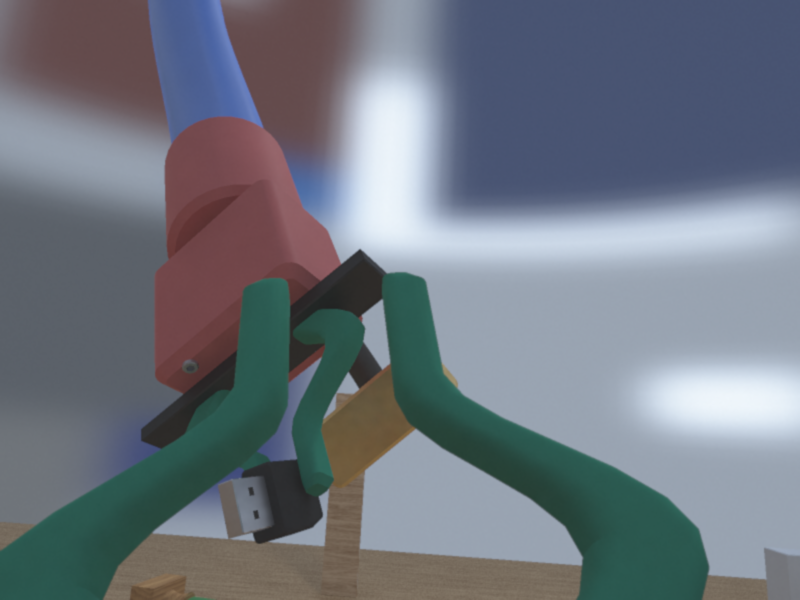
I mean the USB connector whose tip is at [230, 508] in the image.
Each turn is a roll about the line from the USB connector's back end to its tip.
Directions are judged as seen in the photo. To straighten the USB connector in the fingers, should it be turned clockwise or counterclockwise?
Counterclockwise
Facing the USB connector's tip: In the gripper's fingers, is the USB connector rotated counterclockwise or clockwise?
Clockwise
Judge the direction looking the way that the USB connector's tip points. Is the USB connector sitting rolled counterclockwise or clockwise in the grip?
Counterclockwise
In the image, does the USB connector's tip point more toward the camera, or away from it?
Toward
